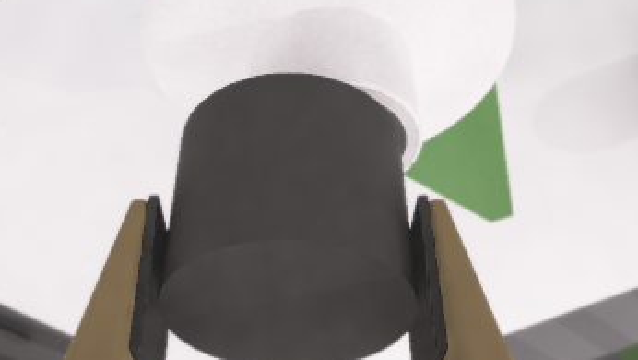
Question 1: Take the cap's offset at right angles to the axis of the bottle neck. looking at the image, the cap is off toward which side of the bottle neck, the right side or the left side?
the left side

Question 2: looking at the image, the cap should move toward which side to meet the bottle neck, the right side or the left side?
the right side
